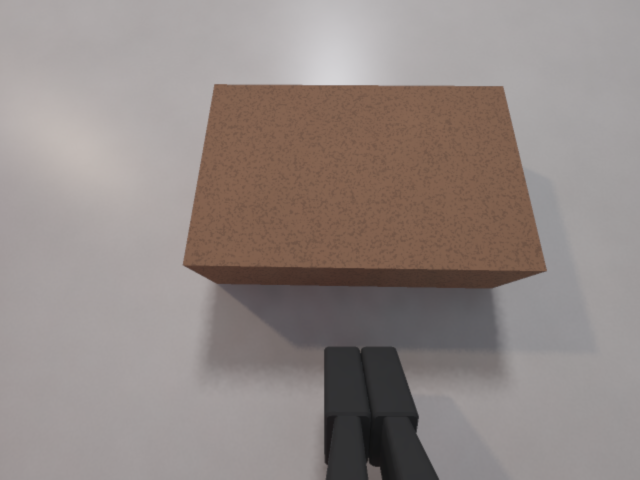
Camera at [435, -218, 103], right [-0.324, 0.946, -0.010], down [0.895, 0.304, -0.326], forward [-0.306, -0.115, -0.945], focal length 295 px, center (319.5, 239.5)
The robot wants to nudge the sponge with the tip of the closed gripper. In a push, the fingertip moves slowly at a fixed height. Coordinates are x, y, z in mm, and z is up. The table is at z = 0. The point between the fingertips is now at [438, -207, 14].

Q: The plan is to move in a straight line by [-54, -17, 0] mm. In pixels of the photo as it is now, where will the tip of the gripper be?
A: [355, 188]

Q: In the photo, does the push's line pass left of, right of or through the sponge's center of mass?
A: Through it

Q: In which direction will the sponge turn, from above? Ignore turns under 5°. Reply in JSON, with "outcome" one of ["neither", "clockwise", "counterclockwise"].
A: {"outcome": "neither"}
